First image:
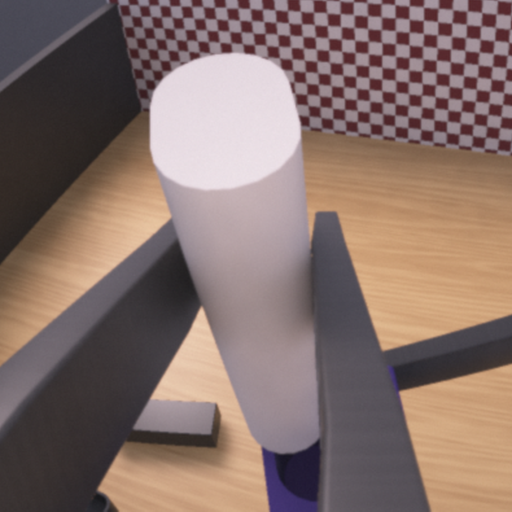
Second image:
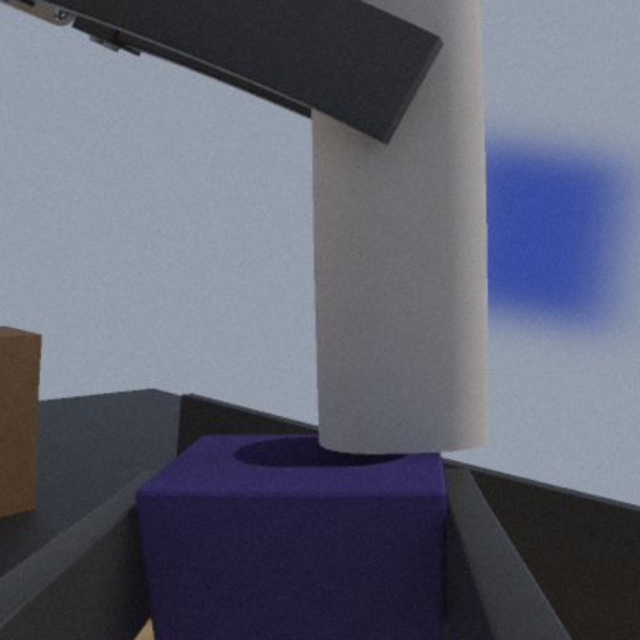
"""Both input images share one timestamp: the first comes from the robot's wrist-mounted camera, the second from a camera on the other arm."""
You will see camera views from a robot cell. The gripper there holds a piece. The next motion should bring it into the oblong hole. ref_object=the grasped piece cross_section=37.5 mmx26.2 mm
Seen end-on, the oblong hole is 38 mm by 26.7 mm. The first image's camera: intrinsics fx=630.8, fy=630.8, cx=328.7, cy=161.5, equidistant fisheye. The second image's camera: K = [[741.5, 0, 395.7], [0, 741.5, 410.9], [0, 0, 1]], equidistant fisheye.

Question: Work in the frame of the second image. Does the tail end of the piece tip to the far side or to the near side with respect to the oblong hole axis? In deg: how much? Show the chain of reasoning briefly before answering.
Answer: If it were straight, the piece would be seen about 77° from end-on
It's seen about 78° from end-on
Its tail end leans 78 - 77 = 1° to the far side, so its tip points to the near side
Final answer: Far side, 1°
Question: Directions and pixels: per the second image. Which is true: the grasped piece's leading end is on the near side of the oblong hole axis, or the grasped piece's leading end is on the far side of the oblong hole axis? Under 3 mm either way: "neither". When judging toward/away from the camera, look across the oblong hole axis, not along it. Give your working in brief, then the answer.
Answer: The second image: tip at (403, 439), oblong hole at (322, 450)
The first image: tip at (283, 401), oblong hole at (315, 445)
Let g be the gap along the axis, d the offset away from the second image's camera, and s the offset to the right in the second image
s ≈ 17.8 mm
In the second image it looks 1.7 mm out along the axis: 0.97 g + 0.23 d - 0.01 s = 1.7
In the first image it looks -8.9 mm across the axis (right is positive): -0.99 d - 0.12 s = -8.9
Solving: g = 0.3 mm, d = 6.8 mm
Final answer: Far side
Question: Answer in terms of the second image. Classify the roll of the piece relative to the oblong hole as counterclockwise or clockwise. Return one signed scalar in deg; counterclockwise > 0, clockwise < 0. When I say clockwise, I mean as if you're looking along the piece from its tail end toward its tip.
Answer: 3
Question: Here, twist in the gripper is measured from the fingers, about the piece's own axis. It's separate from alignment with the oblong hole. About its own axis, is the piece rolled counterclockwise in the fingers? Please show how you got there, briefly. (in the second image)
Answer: Across its tip, its midline runs from (320, 441) to (486, 438)
Square in the fingers, that would run from (323, 437) to (486, 442)
So it's rolled about 13° counterclockwise
Final answer: Yes
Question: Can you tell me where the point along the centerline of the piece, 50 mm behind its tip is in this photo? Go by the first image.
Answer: (266, 326)
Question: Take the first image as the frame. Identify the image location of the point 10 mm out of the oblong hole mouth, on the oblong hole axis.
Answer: (314, 435)
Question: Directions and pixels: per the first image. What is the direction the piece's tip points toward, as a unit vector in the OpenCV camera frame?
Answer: [0.03, 0.71, 0.70]
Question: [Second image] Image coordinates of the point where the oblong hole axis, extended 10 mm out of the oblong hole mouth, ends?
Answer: (320, 404)
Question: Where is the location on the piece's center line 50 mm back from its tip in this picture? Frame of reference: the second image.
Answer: (399, 212)
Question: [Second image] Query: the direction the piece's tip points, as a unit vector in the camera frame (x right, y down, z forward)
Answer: [0.02, 0.99, 0.17]
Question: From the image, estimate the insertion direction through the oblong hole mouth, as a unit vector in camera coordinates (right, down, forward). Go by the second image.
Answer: [0.02, 0.98, 0.18]
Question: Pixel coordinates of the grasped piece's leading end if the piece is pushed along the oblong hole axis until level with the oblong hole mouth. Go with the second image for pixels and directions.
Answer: (403, 441)
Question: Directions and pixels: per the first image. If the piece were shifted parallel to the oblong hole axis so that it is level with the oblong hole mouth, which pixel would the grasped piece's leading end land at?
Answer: (283, 401)
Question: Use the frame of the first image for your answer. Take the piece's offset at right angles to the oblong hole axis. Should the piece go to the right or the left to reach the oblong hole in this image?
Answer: The right
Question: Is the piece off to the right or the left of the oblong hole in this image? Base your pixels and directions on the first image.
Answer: The left
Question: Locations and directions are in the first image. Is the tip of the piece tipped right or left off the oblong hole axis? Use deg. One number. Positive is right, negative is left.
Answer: 1
